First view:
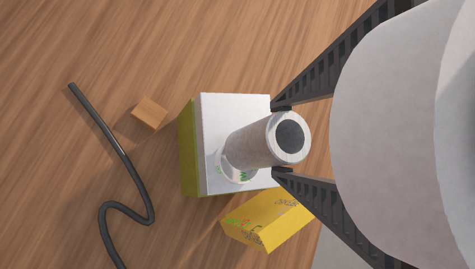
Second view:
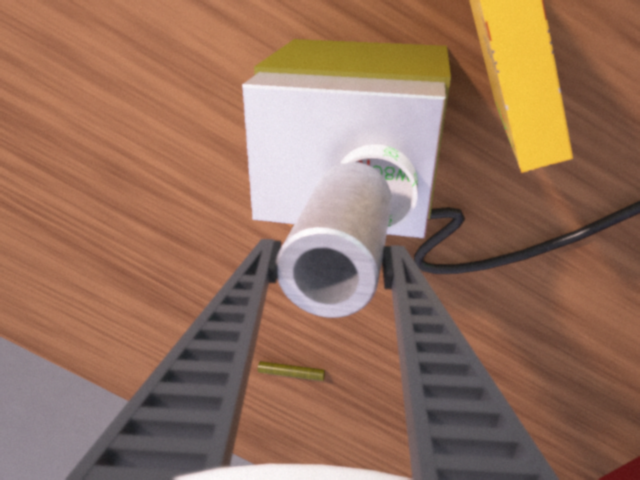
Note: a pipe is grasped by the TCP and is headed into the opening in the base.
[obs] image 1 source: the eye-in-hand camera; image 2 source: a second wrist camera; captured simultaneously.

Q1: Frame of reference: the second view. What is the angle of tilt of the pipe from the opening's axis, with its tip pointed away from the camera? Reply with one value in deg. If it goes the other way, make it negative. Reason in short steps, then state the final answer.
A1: If it were straight, the pipe would be seen about 28° from end-on
It's seen about 24° from end-on
Its rear end leans 28 - 24 = 4° closer to the camera, so its tip points farther from the camera
=> 4
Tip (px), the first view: [243, 149]
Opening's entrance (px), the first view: [240, 160]
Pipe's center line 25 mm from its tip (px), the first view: [261, 144]
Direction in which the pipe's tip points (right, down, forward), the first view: [-0.43, 0.17, 0.89]
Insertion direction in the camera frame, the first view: [-0.37, 0.17, 0.91]
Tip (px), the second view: [353, 199]
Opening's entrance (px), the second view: [373, 194]
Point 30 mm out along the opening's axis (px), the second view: [363, 234]
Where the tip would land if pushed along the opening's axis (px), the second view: [355, 192]
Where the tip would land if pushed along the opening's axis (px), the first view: [240, 150]
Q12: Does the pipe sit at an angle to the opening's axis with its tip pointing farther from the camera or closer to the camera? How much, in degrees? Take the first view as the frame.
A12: 4 degrees closer
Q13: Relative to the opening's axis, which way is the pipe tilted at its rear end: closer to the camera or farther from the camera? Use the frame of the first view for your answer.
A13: Farther
